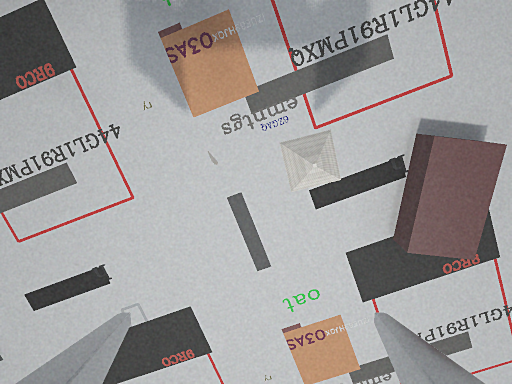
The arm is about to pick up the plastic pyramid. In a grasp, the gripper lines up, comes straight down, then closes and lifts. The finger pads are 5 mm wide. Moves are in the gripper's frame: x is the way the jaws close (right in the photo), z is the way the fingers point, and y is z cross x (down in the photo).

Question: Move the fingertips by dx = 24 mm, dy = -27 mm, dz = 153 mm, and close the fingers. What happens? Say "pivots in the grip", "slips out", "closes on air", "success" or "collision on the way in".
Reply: slips out

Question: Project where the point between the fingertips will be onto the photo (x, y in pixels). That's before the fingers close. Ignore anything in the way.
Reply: (286, 166)

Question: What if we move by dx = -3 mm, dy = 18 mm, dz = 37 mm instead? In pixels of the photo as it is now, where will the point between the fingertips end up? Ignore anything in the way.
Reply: (246, 305)

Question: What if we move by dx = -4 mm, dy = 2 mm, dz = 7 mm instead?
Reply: (241, 310)

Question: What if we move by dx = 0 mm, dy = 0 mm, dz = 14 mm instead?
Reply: (252, 295)
